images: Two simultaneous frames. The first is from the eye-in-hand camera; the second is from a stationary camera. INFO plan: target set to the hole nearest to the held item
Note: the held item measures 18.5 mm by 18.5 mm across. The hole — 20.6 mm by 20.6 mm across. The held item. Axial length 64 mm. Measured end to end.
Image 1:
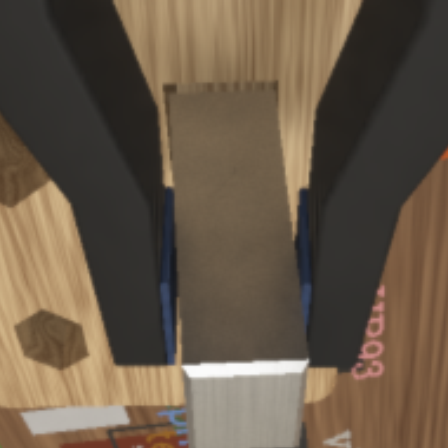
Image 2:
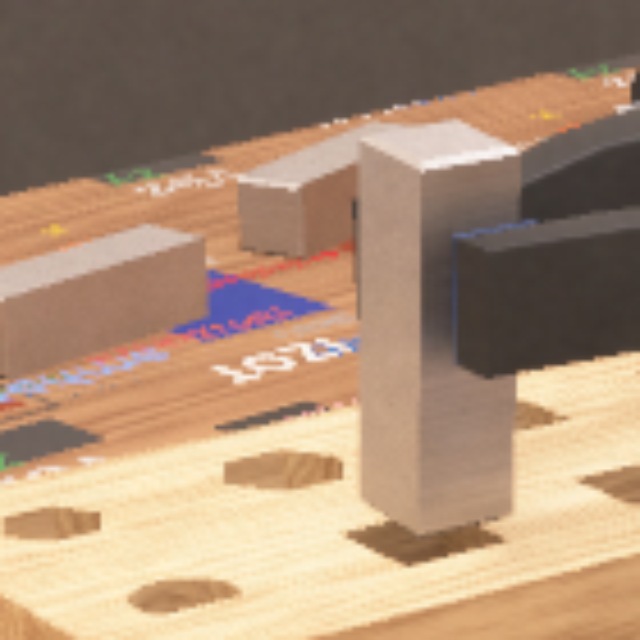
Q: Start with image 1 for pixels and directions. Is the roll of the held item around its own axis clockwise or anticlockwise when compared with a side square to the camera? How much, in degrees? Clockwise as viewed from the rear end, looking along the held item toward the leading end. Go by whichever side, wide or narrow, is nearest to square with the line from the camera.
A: Clockwise, 4 degrees
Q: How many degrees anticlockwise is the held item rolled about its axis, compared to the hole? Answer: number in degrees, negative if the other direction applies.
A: -2
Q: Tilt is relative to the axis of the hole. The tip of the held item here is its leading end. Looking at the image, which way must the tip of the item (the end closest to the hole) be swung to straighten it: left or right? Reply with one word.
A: right
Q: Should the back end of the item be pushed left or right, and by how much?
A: Left, 4°
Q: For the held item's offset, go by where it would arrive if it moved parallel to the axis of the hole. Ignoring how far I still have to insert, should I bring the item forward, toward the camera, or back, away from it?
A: I should bring it back.
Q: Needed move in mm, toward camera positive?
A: -2.4 mm
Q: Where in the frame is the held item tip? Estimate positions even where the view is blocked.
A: (222, 143)
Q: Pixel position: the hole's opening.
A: (222, 142)
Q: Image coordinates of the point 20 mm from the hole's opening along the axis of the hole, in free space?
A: (221, 216)
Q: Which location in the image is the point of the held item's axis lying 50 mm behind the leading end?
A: (239, 347)
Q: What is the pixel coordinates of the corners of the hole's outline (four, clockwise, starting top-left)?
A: (162, 83), (278, 80), (275, 194), (174, 197)
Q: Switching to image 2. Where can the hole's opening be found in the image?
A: (424, 537)
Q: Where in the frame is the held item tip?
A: (436, 512)
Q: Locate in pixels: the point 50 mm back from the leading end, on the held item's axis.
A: (439, 223)
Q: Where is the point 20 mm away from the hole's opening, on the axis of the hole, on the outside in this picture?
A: (420, 422)
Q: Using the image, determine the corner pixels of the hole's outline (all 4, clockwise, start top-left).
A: (338, 533), (441, 508), (510, 540), (406, 567)
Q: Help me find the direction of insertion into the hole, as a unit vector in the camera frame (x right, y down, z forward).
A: [0.01, 0.92, 0.39]
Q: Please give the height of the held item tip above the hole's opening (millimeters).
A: 3.9 mm
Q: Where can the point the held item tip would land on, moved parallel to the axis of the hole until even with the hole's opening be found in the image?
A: (436, 534)
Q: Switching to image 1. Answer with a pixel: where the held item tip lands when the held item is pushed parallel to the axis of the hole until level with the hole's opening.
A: (222, 129)
